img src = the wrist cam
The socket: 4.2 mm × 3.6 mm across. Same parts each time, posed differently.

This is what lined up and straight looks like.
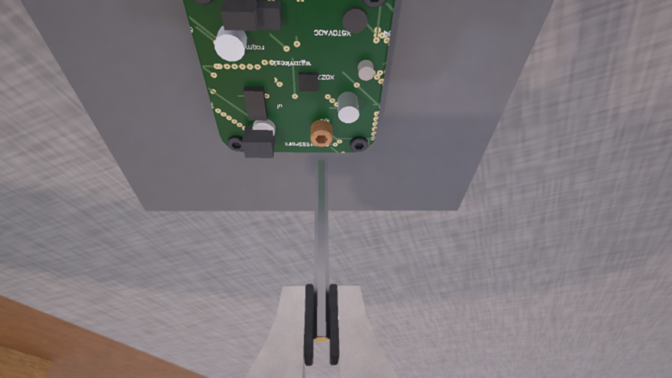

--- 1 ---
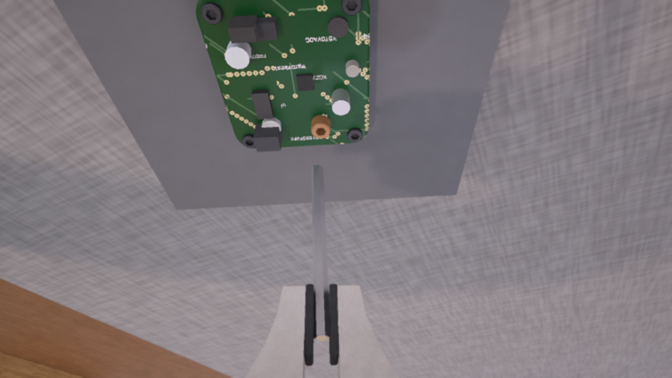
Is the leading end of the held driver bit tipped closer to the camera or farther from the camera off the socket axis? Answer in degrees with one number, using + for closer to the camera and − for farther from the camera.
-1

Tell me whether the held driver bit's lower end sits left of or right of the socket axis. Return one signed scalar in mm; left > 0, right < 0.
+1.1

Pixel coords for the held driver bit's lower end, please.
(317,168)

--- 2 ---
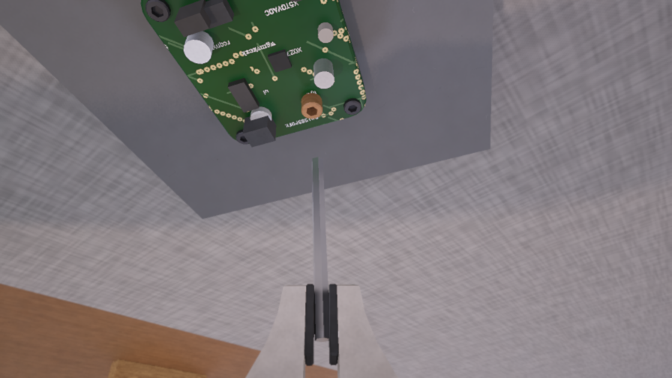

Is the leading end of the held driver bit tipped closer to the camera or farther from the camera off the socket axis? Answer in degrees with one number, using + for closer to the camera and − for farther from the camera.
+1

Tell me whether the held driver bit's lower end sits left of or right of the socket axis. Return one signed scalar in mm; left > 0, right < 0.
-1.0

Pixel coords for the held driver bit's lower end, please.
(317,160)

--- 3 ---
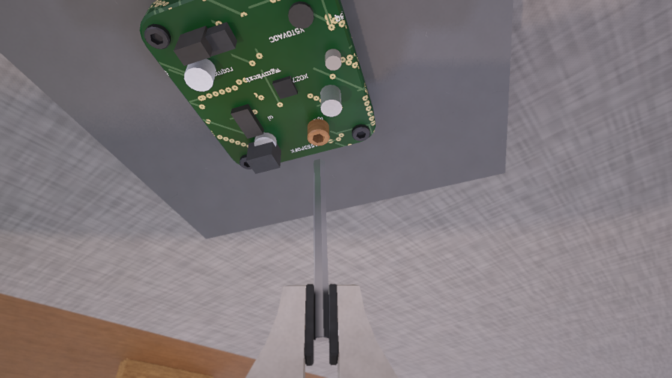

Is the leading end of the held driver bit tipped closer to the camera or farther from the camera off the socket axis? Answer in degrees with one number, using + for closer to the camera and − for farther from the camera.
0

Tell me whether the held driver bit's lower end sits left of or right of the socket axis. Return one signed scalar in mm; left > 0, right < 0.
0.0

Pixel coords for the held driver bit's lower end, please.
(318,162)

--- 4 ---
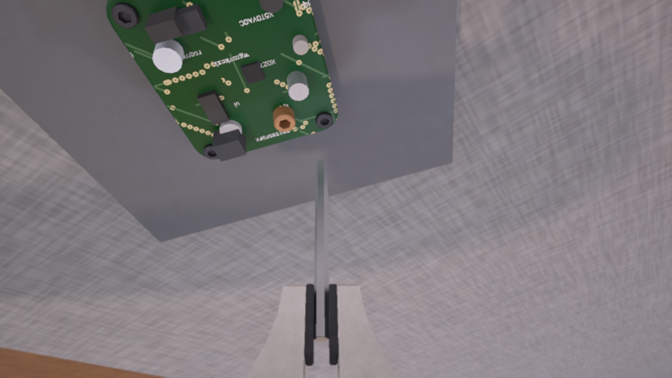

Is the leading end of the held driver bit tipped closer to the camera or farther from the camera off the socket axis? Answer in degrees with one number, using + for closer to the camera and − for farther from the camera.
+2

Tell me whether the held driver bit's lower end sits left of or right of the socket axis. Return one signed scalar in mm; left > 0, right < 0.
-9.4

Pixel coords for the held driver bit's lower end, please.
(321,162)

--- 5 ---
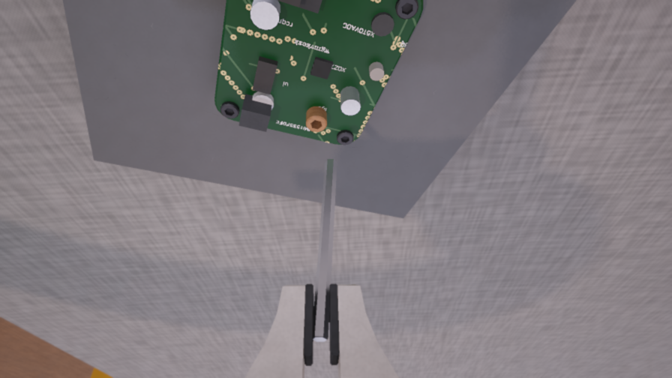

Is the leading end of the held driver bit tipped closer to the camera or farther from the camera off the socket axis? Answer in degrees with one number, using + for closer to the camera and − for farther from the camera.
+1

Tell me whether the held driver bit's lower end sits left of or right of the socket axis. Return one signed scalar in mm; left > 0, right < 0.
-4.6

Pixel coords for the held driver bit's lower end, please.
(331,162)

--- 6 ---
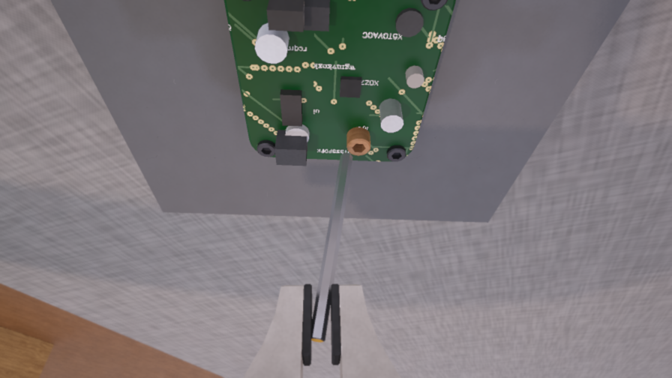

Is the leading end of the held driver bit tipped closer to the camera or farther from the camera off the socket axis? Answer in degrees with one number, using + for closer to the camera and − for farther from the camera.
+4

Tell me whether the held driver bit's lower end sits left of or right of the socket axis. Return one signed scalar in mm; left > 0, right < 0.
+3.6

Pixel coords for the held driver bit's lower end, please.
(346,155)
